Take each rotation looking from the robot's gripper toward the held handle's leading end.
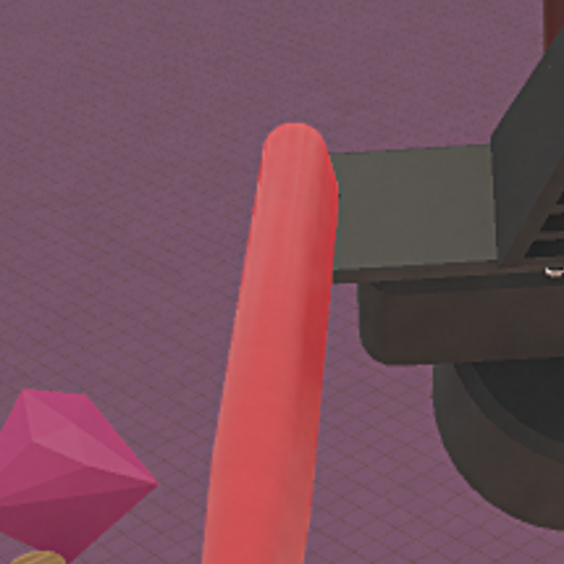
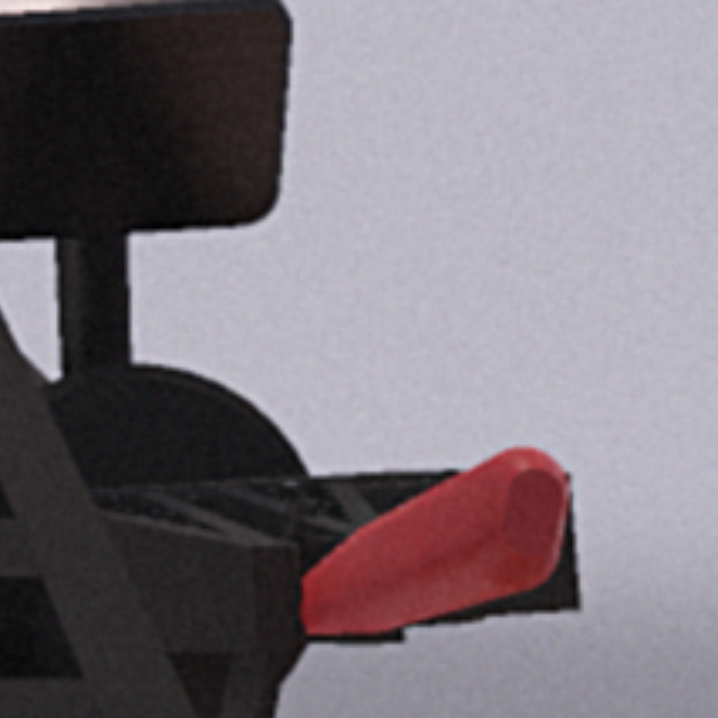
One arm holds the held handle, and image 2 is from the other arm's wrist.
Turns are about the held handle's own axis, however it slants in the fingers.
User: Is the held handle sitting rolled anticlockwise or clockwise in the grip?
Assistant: Anticlockwise
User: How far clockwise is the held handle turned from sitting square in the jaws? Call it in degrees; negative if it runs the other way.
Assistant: -17
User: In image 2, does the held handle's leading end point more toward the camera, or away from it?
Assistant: Toward
